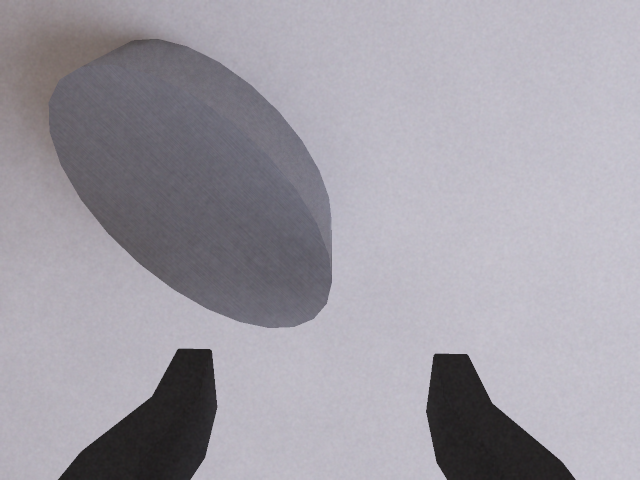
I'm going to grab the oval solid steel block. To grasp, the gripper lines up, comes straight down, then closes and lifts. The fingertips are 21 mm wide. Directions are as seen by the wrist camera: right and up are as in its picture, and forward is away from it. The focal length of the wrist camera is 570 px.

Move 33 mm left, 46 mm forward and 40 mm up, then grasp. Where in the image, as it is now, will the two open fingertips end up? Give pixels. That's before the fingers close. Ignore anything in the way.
(144, 234) and (310, 237)

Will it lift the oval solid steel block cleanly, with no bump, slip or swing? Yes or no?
No
